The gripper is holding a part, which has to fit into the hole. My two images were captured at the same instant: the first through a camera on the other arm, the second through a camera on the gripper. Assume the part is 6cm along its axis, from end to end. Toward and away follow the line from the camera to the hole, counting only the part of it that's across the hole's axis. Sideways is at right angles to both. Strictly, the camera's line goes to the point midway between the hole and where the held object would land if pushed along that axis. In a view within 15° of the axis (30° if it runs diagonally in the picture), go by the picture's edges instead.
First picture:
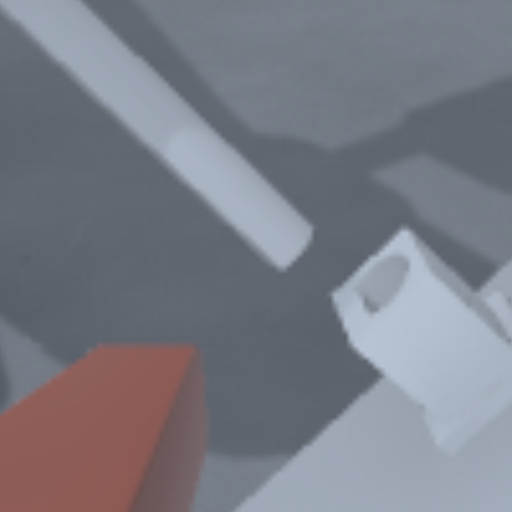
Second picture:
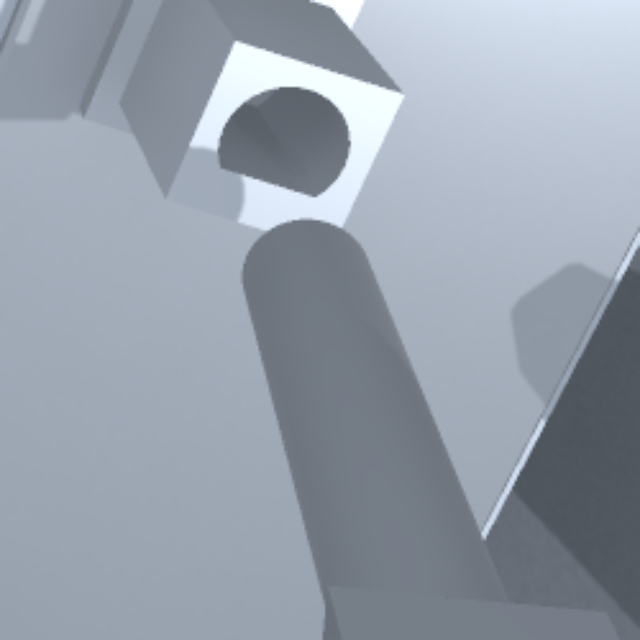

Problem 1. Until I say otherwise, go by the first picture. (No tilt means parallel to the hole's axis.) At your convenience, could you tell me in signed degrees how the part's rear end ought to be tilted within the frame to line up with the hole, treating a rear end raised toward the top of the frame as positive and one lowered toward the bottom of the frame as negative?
-3°
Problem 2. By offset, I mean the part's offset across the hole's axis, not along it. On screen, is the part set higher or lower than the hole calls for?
lower
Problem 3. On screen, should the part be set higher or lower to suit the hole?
higher
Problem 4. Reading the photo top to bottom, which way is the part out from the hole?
Toward the bottom
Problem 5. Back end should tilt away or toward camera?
toward
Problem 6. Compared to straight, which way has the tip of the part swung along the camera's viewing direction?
Toward the camera
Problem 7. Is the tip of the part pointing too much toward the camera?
Yes
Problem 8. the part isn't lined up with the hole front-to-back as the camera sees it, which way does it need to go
forward, toward the camera
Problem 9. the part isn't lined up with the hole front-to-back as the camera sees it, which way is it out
back, away from the camera
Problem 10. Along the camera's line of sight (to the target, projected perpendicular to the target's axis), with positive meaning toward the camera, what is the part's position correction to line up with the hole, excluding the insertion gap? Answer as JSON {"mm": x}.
{"mm": 1}
